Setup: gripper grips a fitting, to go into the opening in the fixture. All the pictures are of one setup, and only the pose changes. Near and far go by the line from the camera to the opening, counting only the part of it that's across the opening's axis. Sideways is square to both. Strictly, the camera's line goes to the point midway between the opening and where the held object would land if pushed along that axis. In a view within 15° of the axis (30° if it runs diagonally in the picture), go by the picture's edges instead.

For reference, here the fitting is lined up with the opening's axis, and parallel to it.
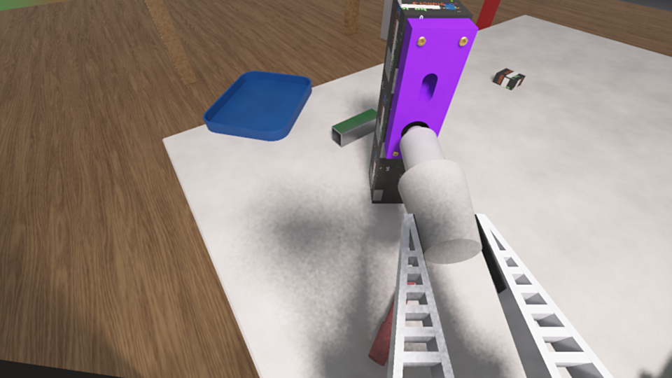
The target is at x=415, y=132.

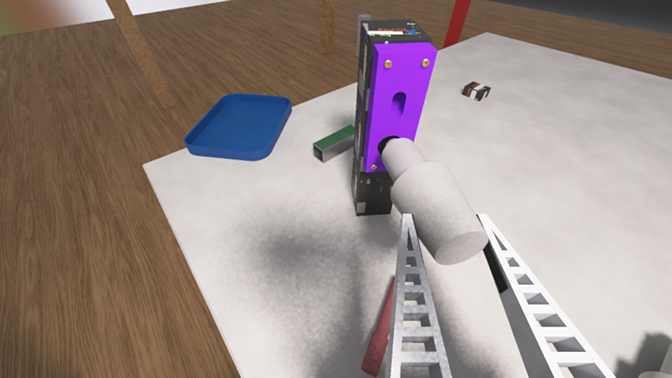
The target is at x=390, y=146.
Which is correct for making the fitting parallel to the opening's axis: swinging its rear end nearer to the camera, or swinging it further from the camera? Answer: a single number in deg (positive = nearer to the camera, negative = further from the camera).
-1
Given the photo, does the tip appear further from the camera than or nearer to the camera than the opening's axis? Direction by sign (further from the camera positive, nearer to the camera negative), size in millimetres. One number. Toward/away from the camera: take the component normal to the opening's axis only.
-2.8
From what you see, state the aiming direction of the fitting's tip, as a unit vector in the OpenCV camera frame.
[-0.19, -0.66, 0.73]

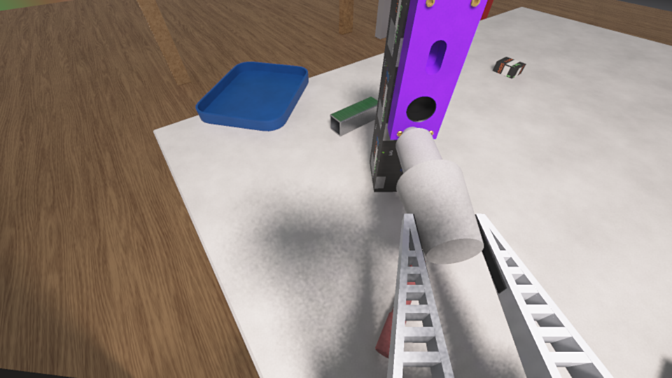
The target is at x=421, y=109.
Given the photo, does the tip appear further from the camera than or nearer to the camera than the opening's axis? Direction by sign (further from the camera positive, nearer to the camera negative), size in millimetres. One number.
12.8
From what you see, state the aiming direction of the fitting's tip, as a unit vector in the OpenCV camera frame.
[-0.04, -0.76, 0.65]

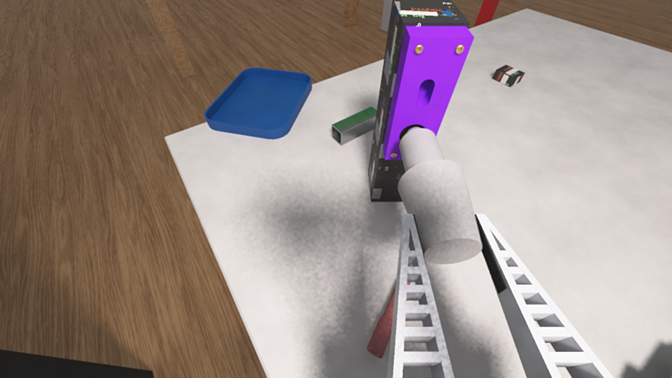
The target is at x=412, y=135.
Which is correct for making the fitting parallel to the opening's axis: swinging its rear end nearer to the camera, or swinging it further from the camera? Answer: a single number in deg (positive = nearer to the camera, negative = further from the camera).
-2
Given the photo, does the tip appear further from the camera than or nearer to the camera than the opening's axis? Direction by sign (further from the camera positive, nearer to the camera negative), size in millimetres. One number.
-2.9
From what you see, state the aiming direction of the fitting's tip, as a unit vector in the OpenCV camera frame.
[0.00, -0.76, 0.65]

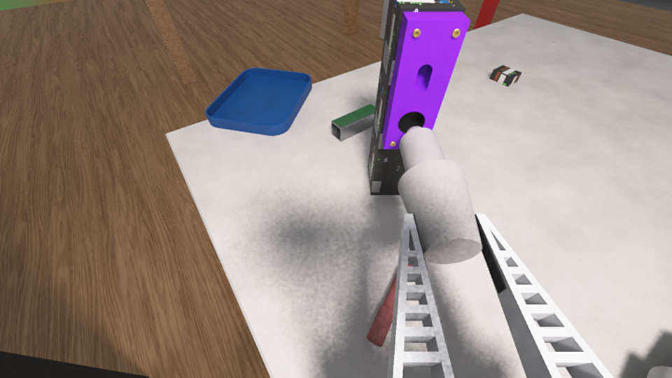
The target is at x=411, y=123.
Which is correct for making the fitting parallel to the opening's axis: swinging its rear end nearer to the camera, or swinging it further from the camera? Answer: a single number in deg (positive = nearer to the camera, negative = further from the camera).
0
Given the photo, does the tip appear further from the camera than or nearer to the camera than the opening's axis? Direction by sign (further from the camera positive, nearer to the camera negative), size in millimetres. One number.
0.3
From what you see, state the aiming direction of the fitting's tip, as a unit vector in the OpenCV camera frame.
[0.00, -0.76, 0.65]

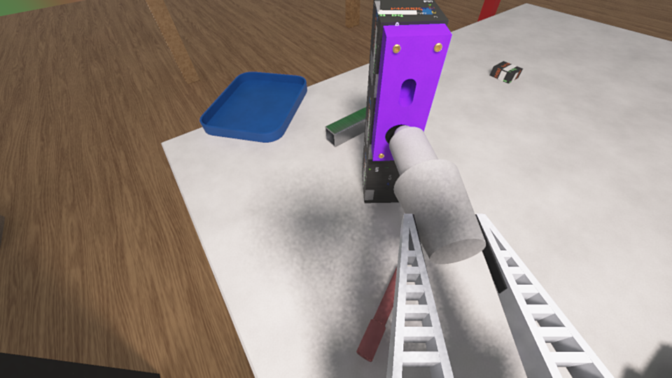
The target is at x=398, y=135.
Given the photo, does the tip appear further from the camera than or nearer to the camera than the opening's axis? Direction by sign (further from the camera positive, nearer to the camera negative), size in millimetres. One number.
-2.9
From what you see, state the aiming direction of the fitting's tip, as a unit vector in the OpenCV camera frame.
[-0.13, -0.77, 0.63]

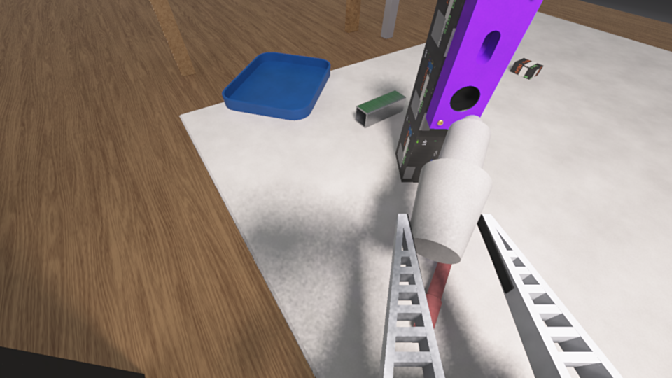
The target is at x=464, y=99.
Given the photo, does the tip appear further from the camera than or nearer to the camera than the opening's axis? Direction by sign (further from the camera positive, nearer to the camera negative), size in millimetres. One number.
1.2
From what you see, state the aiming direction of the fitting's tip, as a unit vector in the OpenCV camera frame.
[0.43, -0.81, 0.41]

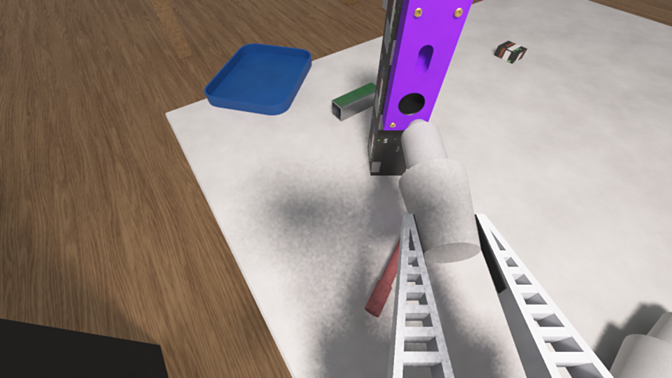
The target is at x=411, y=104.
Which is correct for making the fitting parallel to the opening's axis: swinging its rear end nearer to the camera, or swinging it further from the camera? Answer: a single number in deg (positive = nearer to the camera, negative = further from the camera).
0
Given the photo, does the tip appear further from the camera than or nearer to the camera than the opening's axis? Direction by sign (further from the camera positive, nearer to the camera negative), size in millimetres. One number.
0.4
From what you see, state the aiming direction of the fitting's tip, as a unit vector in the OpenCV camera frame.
[0.00, -0.82, 0.58]
